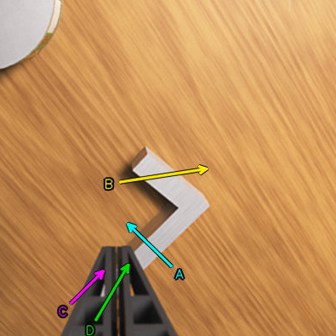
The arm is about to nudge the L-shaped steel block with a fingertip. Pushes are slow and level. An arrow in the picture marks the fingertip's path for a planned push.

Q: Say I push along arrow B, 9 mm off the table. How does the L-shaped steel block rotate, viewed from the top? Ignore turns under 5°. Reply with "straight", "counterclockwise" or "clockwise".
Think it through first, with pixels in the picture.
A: The push goes from (120, 182) to (206, 168).
In the picture, it goes mostly right.
The center of mass is at (151, 225).
The push's line passes above the center of mass.
Pushing right, above the center of mass, turns it clockwise.
Answer: clockwise
